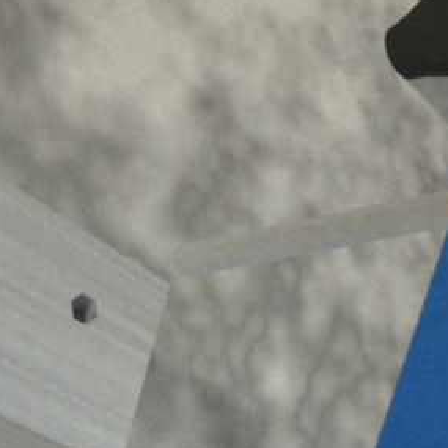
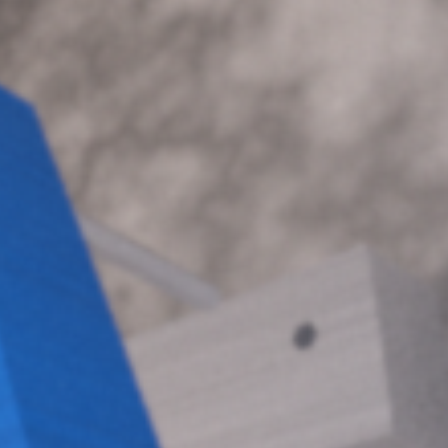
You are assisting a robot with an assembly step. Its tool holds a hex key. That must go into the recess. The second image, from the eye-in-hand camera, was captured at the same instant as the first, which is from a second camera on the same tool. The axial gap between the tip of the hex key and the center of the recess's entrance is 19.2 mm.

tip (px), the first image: x=182, y=261
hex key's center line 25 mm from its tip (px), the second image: x=93, y=237
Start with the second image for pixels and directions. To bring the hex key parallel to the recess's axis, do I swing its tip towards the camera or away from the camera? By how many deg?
towards, 7°
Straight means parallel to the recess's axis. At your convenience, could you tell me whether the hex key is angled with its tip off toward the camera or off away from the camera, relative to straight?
Away
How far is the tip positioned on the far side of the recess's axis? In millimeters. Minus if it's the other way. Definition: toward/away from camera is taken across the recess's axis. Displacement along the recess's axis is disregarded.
1.6
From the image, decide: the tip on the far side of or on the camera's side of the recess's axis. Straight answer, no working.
far side
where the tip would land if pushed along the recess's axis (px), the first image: x=70, y=302
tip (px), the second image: x=209, y=298
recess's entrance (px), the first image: x=84, y=309
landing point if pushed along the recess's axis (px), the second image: x=292, y=341
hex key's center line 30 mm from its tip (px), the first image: x=398, y=218
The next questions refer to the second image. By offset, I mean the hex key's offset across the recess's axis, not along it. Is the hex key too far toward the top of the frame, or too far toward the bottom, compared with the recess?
Too far toward the bottom
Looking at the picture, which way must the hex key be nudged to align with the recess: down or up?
Up
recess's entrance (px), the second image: x=305, y=336
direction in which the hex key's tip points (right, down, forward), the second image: [0.67, 0.35, 0.65]
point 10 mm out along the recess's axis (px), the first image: x=141, y=289
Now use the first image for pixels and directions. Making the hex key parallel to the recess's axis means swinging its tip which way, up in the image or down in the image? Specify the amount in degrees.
down, 7°
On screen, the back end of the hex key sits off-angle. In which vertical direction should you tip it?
Up
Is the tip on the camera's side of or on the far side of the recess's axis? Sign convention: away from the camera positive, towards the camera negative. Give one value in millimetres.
-1.6
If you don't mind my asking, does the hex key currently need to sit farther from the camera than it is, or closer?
farther
